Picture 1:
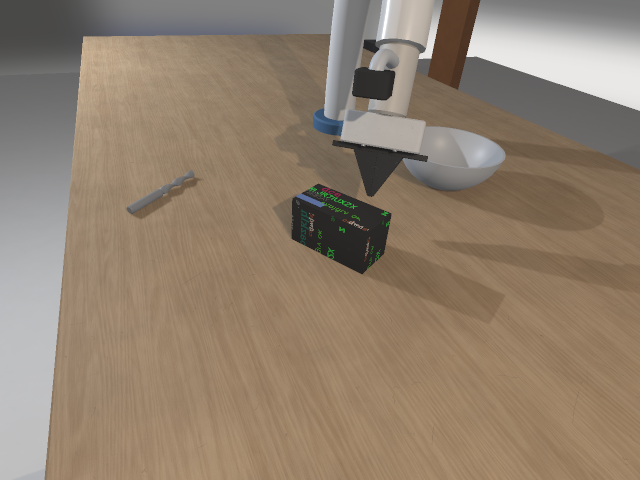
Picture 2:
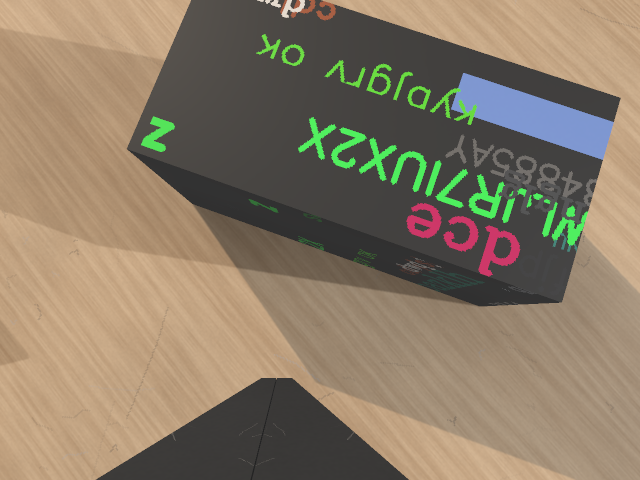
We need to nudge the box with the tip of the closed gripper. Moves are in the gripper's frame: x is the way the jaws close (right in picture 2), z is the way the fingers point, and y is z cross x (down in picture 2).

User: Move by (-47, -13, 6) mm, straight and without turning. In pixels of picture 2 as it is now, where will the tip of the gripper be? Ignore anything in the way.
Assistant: (65, 333)

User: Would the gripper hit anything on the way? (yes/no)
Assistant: no
